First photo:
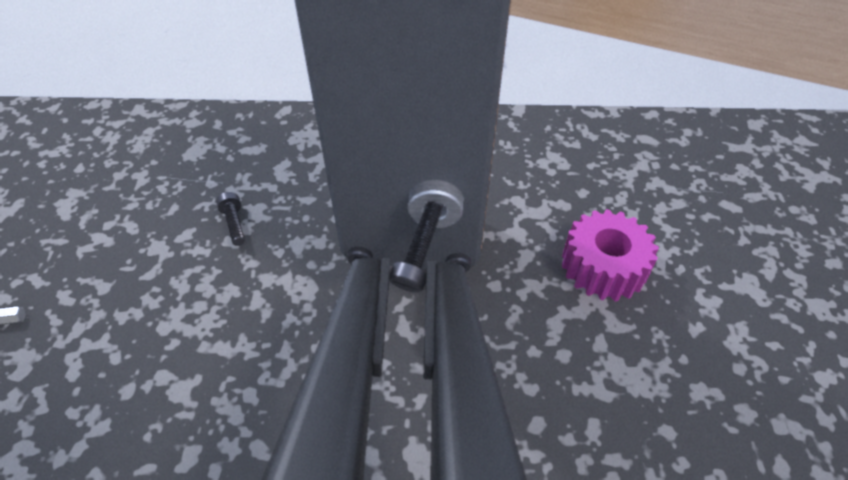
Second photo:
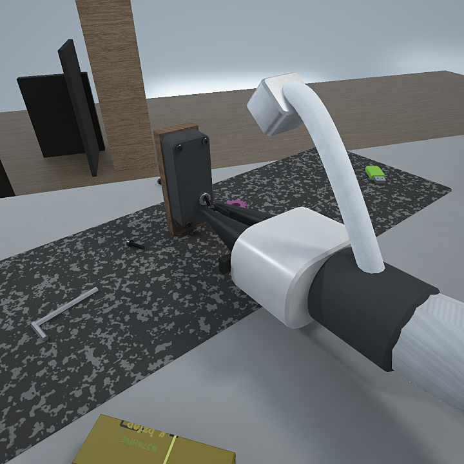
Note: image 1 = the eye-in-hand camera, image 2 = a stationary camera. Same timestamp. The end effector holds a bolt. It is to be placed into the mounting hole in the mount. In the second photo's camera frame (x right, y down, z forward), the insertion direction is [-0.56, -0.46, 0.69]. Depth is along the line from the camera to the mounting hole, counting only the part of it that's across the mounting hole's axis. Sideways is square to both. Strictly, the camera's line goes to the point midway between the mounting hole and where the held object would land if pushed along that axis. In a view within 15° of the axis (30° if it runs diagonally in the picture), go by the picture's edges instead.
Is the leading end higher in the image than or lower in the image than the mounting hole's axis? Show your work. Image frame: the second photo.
Leading end at x=206, y=196, mounting hole at x=205, y=199
Gap along the axis ≈ 1.7 mm
Pushed straight in, it lands at x=205, y=196
Its miss has a component of 2.7 px toward the top of the picture
Scale that way ≈ 1.04 px/mm
Offset = 2.7 / 1.04 = 2.6 mm
Answer: Higher
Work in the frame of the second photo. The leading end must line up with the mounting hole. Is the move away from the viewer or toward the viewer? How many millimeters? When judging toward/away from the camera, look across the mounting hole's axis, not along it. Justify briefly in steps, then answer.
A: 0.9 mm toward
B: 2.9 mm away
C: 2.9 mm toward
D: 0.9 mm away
The second photo: leading end at x=206, y=196, mounting hole at x=205, y=199
The first photo: leading end at x=435, y=205, mounting hole at x=434, y=211
Let g be the gap along the axis, d the offset away from the second photo's camera, and s the offset downward in the second photo
s ≈ -2.6 mm
In the second photo it looks -1.1 mm out along the axis: 0.64 g + 0.77 d = -1.1
In the first photo it looks -0.1 mm across the axis (right is positive): 0.69 d - 0.73 s = -0.1
Solving: g = 1.8 mm, d = -2.9 mm
Answer: B
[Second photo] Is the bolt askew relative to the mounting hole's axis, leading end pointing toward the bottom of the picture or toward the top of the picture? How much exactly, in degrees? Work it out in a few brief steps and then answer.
Leading end at x=206, y=196
10 mm back along its center line: x=209, y=203
If it were straight, that would be at x=211, y=200
The difference has a component of 3.7 px toward the bottom of the picture
At about 1.07 px/mm, that's 3.7 / 1.07 = 3.5 mm
Its rear end leans asin(3.5 / 10) = 20° that way, so its leading end points toward the top of the picture
Answer: 20° up
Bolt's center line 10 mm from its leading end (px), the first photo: x=420, y=245
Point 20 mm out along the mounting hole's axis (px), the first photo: x=427, y=284
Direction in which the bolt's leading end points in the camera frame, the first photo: [0.32, -0.86, 0.38]
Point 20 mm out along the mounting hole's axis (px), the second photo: x=216, y=208
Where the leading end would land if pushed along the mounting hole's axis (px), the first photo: x=435, y=199
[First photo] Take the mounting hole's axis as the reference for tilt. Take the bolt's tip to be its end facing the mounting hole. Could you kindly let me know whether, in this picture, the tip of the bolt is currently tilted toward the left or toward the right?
The tip is tilted toward the right.
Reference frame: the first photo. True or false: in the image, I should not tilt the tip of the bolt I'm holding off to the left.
False
